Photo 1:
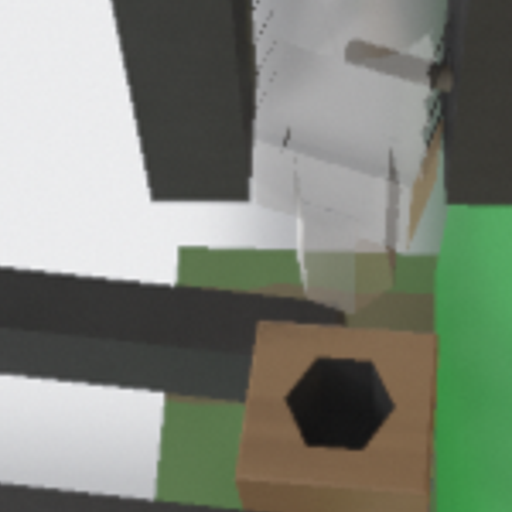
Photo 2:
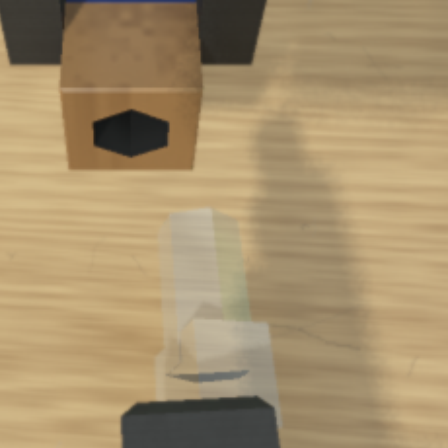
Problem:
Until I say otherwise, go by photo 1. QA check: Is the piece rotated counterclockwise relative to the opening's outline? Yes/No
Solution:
No
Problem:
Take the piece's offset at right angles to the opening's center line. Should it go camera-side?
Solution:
Yes.
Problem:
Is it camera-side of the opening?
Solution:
No.
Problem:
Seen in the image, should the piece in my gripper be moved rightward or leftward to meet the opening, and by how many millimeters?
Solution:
Leftward, 2 mm
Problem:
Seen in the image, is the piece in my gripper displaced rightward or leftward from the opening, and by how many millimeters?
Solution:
Rightward, 2 mm
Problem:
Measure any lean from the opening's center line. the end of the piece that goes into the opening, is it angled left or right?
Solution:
left
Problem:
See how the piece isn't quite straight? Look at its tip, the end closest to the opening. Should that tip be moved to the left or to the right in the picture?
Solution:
Right
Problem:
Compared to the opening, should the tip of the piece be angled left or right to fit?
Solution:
Right.
